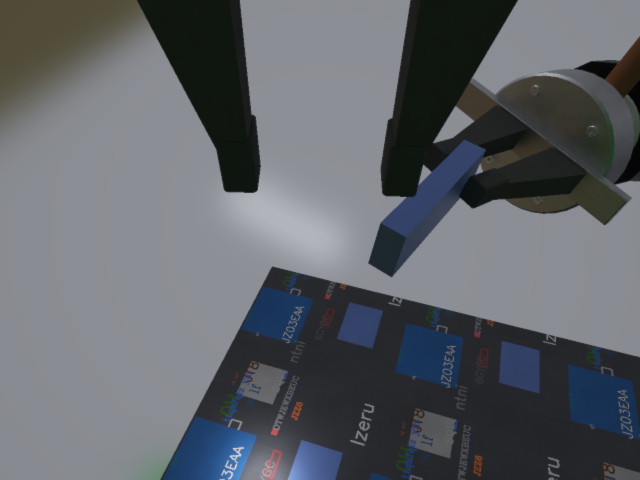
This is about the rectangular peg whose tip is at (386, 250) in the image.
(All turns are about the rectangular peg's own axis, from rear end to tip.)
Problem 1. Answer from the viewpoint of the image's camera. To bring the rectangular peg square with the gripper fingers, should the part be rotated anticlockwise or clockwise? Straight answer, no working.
clockwise
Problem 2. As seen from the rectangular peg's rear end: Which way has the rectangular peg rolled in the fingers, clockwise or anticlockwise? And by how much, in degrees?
clockwise, 6°
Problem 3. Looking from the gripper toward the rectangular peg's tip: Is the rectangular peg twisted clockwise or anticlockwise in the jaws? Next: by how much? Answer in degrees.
clockwise, 6°
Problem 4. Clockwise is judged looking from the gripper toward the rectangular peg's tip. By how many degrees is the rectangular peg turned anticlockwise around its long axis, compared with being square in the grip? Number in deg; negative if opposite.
-6
